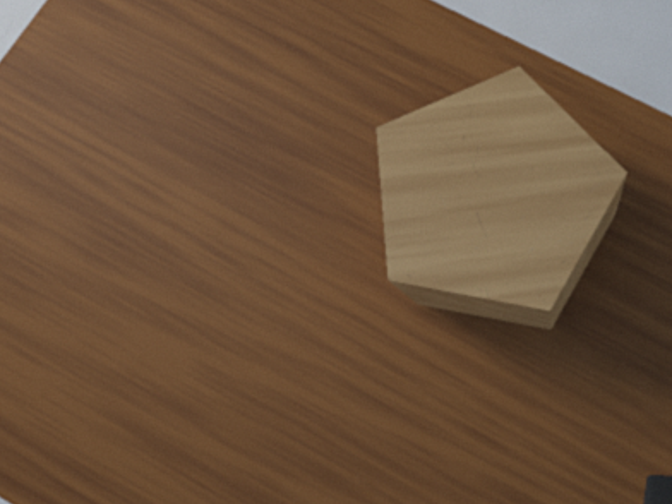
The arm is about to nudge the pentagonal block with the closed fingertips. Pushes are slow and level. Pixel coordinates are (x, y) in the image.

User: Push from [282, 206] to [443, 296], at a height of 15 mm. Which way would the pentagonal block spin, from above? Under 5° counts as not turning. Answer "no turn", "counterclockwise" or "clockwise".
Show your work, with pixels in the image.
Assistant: In the image, it goes mostly right.
The center of mass is at [498, 210].
The push's line passes below the center of mass.
Pushing right, below the center of mass, turns it counterclockwise.
Answer: counterclockwise
